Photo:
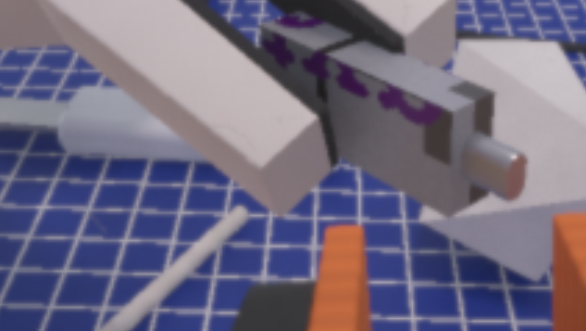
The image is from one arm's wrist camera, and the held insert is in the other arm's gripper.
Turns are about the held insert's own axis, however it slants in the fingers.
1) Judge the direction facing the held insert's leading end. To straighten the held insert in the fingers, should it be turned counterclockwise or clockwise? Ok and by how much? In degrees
25° counterclockwise
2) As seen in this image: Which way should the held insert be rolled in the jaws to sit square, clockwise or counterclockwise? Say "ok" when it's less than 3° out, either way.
Counterclockwise
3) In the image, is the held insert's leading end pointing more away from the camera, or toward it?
Toward
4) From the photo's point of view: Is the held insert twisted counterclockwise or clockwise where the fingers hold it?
Clockwise
